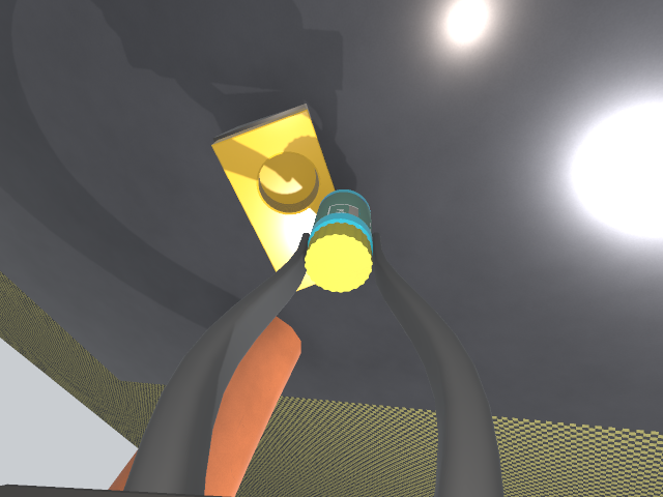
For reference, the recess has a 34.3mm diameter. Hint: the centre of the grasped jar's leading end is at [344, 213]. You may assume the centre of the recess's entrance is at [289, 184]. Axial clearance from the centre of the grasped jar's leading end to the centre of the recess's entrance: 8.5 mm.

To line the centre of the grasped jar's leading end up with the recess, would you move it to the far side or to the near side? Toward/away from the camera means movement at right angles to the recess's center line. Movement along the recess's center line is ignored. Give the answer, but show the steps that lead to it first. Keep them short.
Leading end at [344, 213], recess at [289, 184]
Gap along the axis ≈ 8.5 mm
Pushed straight in, it lands at [341, 208]
Its miss has a component of 41.0 px to the far side
Scale that way ≈ 1.65 px/mm
Offset = 41.0 / 1.65 = 24.8 mm
So: near side

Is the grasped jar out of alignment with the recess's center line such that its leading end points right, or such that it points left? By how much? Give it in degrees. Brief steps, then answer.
Leading end at [344, 213]
50 mm back along its center line: [339, 255]
If it were straight, that would be at [365, 251]
The difference has a component of 26.2 px left
At about 2.25 px/mm, that's 26.2 / 2.25 = 11.6 mm
Its tail end leans asin(11.6 / 50) = 13° that way, so its leading end points right
So: 13° right
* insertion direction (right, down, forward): [-0.18, -0.45, 0.87]
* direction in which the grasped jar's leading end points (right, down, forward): [0.06, -0.49, 0.87]
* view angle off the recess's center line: 15°
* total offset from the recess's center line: 34.4 mm
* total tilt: 14°
